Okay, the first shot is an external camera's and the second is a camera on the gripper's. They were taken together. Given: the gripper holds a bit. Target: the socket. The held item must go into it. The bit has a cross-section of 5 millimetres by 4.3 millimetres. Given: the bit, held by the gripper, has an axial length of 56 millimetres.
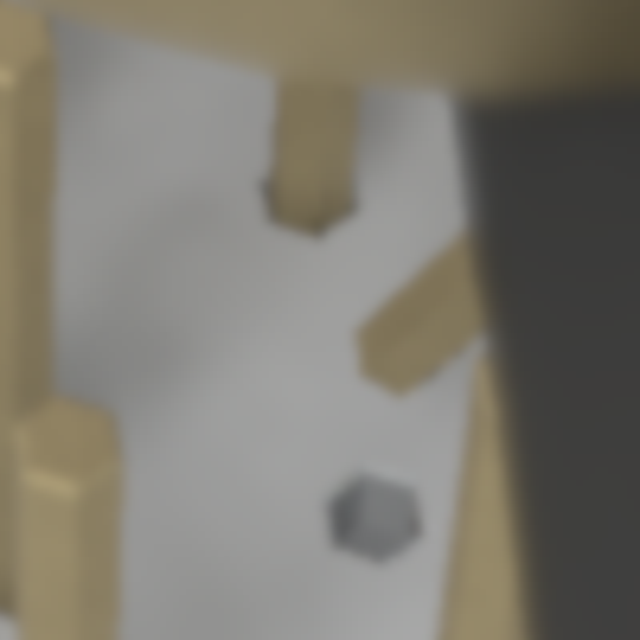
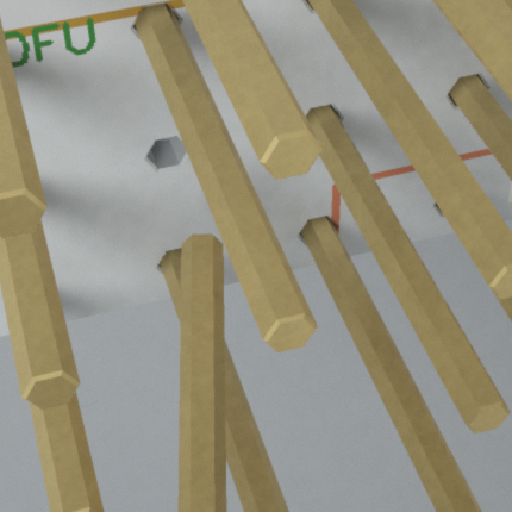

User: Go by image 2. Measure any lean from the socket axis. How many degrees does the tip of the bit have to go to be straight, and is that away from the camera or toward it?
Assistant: 10°, away from the camera
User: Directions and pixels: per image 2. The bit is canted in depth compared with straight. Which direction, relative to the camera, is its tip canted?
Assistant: Toward the camera
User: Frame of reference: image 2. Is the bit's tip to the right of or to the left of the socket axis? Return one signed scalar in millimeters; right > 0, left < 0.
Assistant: 0.0
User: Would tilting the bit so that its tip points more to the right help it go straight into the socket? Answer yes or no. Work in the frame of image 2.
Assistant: no
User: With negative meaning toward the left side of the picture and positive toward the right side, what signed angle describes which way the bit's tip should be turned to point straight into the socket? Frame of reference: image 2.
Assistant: -18°
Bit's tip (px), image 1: [394, 353]
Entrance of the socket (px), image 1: [376, 514]
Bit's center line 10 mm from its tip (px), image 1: [459, 295]
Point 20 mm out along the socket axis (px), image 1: [398, 323]
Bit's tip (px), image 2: [202, 242]
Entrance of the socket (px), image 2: [168, 154]
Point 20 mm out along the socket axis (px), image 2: [209, 259]
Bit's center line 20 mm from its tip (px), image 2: [202, 398]
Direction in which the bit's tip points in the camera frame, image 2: [0.00, -0.82, 0.57]
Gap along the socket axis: 17.0 mm
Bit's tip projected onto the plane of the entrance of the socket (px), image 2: [168, 154]
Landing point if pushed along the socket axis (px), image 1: [376, 514]
